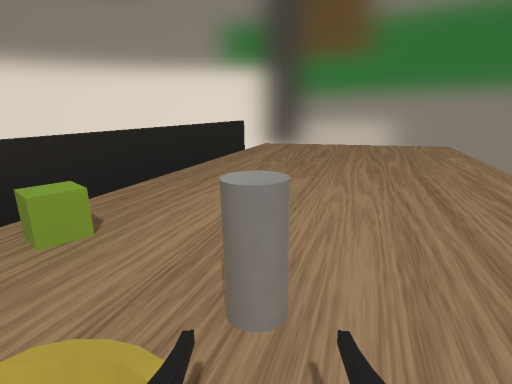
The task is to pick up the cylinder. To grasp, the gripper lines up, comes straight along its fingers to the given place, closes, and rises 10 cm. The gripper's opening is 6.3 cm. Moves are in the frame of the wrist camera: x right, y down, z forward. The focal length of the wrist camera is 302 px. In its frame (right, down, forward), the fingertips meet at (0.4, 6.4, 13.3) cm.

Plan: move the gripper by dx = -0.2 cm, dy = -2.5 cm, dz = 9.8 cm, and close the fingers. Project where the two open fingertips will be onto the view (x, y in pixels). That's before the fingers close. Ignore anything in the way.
(217, 242) and (299, 242)

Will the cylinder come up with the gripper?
Yes

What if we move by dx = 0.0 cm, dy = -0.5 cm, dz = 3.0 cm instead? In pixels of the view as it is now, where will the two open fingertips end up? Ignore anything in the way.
(205, 300) and (322, 300)

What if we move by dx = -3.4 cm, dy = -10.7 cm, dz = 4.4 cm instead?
(152, 119) and (259, 117)

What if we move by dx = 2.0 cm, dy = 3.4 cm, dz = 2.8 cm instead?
(241, 374) and (360, 375)

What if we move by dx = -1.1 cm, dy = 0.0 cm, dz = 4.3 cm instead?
(190, 301) and (298, 301)

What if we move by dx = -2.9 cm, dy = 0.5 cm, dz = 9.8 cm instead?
(182, 281) and (264, 281)

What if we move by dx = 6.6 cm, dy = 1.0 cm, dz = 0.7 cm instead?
(338, 351) and (476, 351)
